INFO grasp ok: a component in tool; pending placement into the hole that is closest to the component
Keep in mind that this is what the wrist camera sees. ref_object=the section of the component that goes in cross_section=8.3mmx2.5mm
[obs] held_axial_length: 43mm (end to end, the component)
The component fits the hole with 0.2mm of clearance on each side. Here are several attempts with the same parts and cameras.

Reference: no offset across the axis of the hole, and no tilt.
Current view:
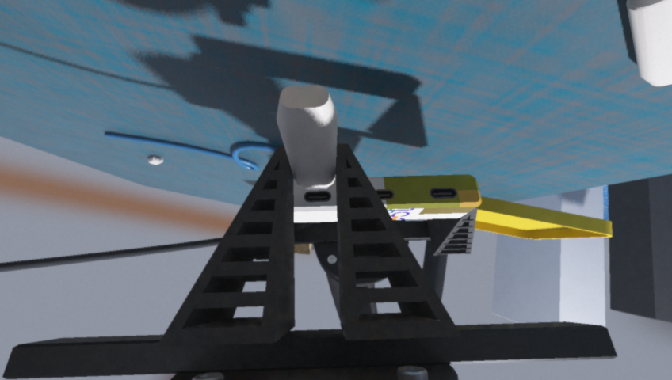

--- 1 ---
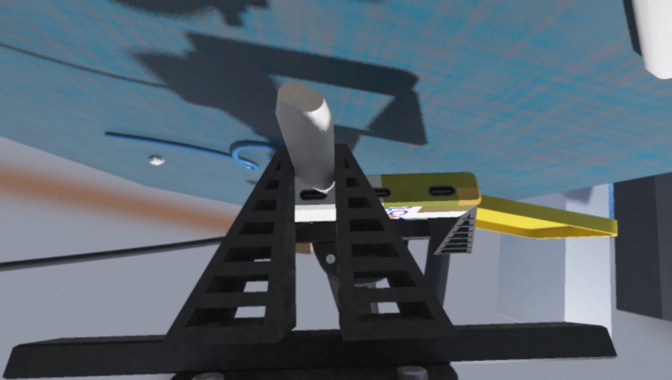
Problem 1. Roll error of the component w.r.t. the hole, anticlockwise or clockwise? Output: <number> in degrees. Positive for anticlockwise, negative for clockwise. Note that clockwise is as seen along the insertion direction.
-31
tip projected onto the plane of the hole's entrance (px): (318, 194)
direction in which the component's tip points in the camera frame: [0.02, 0.38, 0.93]

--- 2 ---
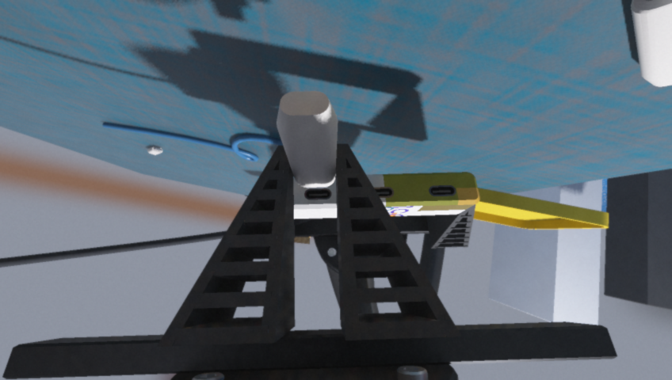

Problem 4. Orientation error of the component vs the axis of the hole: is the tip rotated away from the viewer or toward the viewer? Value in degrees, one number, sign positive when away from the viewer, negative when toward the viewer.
0

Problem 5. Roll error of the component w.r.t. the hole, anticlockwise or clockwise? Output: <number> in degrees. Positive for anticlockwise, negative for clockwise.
0

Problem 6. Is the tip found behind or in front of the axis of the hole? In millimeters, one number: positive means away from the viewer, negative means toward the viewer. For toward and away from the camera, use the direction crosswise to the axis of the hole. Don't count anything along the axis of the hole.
0
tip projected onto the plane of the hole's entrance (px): (317, 194)
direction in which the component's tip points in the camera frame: [0.00, 0.33, 0.94]

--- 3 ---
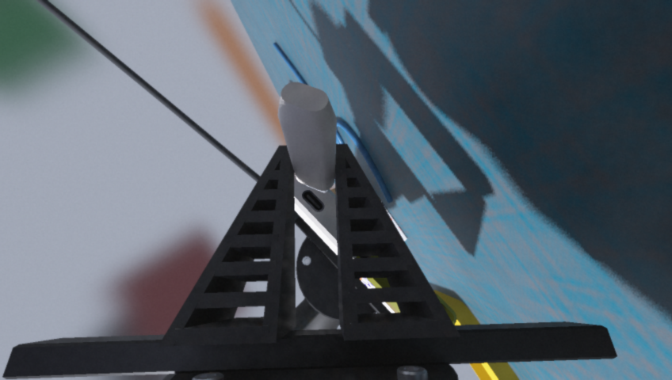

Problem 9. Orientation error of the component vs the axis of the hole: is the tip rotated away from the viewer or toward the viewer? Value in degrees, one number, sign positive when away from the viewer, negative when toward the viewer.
0

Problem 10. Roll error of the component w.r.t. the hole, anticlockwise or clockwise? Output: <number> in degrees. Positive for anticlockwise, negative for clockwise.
+23

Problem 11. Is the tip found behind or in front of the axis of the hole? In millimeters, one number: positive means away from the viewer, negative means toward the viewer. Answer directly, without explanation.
+1
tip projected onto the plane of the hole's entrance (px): (317, 196)
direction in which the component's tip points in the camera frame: [0.00, 0.38, 0.93]
